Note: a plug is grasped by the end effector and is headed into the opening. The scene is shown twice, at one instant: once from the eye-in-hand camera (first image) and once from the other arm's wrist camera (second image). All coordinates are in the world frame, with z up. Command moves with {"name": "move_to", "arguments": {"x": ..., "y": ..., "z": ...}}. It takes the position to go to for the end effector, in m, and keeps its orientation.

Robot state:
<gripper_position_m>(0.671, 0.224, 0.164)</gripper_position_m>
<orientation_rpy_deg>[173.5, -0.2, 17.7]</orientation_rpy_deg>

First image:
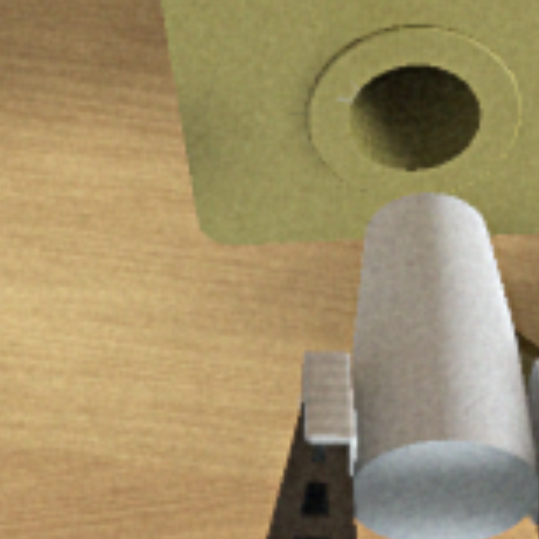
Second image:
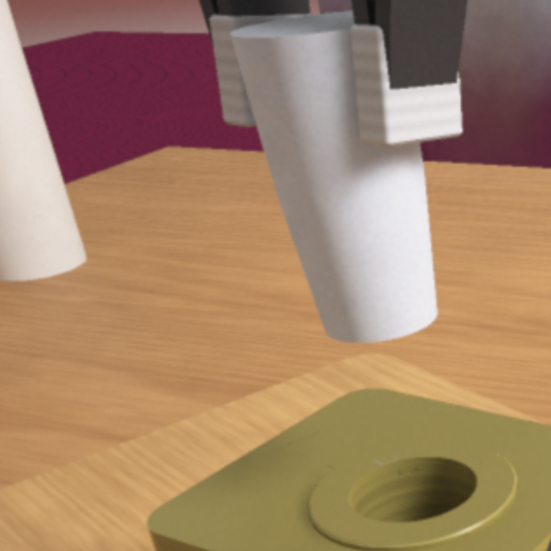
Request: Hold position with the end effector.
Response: {"name": "move_to", "arguments": {"x": 0.671, "y": 0.224, "z": 0.164}}
